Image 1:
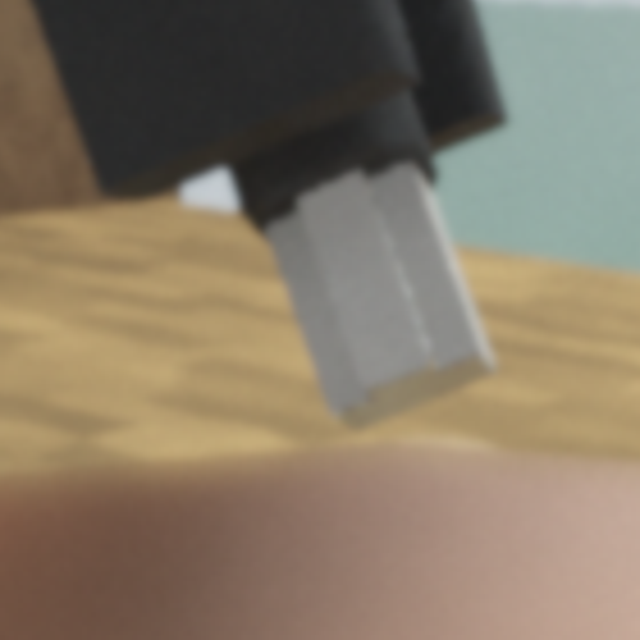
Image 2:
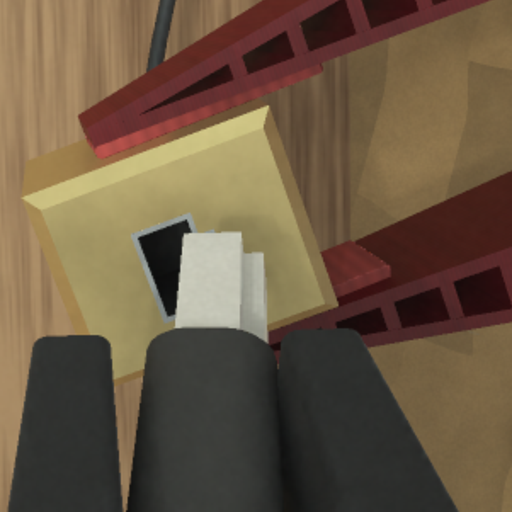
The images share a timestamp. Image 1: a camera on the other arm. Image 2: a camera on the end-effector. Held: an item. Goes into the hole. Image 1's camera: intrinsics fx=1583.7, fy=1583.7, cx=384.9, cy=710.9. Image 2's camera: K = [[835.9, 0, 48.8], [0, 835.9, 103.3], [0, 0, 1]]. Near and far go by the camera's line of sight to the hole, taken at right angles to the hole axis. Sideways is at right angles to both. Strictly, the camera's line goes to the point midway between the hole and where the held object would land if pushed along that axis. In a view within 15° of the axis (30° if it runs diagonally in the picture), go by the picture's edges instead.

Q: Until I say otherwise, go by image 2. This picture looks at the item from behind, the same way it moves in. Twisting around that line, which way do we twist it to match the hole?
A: Counterclockwise.
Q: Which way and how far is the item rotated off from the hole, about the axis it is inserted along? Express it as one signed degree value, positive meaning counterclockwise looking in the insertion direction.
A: -11°
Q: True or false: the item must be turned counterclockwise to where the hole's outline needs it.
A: True
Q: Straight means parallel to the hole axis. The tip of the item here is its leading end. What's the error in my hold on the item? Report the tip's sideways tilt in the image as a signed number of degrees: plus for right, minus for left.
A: 22°
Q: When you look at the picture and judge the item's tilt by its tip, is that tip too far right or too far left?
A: The tip is too far right.
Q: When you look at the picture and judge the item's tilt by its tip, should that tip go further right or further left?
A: The tip should go further left.
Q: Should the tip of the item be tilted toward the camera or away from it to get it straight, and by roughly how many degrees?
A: Away from the camera, 18°
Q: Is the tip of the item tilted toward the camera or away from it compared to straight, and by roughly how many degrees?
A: Toward the camera, 18°
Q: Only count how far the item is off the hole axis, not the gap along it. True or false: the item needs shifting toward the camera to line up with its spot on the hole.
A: False
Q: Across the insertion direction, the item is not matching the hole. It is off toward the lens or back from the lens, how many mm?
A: Toward the lens, 2.9 mm.
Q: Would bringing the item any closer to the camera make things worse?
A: Yes
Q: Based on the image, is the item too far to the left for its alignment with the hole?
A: No
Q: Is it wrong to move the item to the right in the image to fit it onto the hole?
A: Yes
